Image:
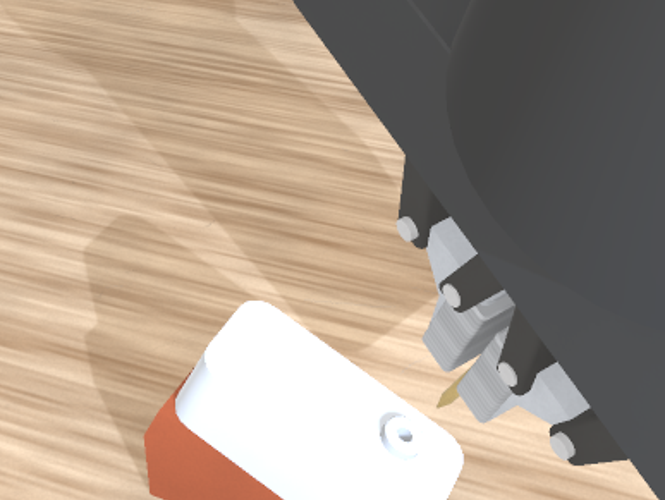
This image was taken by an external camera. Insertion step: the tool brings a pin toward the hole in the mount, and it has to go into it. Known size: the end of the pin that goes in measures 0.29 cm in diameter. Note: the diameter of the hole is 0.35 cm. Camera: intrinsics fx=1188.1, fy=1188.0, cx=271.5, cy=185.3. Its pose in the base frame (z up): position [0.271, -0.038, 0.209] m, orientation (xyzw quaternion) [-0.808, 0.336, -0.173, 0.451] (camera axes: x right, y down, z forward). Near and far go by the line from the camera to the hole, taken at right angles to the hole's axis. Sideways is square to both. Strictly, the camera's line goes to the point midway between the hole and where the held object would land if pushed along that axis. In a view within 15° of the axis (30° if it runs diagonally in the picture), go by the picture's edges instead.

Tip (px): x=437, y=407
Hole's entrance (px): x=405, y=434
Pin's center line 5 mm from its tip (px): x=449, y=396
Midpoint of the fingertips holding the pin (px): x=490, y=357
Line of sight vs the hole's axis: 43.8°
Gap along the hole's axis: 9.1 mm
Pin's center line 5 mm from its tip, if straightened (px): x=448, y=394

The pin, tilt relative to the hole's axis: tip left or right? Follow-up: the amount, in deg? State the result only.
3.5° left

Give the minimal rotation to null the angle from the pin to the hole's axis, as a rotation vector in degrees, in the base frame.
[-4, 1, 1]

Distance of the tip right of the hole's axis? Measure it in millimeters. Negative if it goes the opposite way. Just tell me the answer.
+1.3

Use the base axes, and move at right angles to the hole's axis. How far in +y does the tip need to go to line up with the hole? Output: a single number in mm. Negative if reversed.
+0.5

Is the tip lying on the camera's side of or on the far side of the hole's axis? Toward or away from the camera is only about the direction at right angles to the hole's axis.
Far side

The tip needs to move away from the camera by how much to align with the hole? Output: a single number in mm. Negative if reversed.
-3.3
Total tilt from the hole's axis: 4.2°
